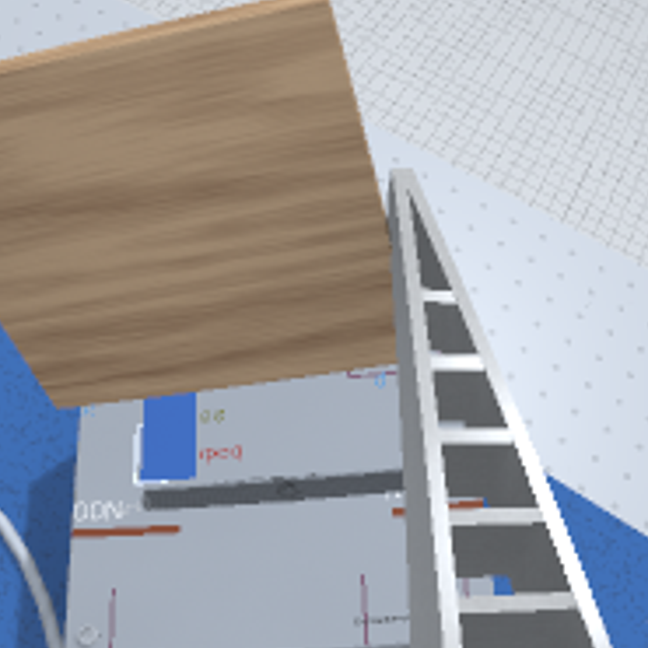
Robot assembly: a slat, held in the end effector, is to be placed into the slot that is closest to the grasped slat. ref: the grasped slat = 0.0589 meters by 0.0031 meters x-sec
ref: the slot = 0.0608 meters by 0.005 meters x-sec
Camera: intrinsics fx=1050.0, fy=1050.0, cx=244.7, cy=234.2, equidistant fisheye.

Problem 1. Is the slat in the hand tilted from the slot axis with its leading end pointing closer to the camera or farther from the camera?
closer

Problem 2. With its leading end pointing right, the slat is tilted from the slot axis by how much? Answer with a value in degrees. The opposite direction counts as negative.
4

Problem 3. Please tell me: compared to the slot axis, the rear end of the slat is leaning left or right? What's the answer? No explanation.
left

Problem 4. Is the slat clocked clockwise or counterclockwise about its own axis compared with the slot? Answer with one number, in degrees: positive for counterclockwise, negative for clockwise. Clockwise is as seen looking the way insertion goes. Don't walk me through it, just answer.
-1

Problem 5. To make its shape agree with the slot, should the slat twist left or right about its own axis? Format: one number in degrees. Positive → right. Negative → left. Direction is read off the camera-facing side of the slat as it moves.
1

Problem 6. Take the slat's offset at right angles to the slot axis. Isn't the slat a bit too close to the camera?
Yes

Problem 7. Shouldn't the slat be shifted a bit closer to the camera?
No
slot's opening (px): (280, 490)
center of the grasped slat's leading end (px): (231, 380)
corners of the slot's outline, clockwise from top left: (144, 489), (419, 467), (421, 488), (143, 510)
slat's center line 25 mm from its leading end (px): (181, 272)
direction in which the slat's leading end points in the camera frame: [0.27, 0.70, 0.66]
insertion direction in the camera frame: [0.16, 0.60, 0.78]
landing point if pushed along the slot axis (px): (285, 536)
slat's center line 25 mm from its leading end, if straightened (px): (200, 291)
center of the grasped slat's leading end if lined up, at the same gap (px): (226, 322)
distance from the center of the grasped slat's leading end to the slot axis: 10.9 mm
